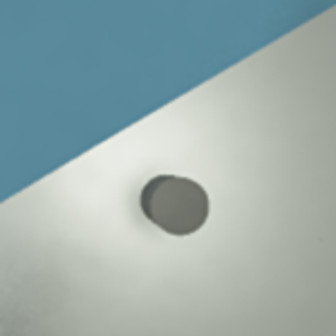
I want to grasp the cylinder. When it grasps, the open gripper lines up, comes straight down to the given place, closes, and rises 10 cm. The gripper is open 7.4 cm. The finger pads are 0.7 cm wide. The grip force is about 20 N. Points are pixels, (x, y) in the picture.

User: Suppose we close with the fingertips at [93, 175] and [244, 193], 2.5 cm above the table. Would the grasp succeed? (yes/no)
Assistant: yes
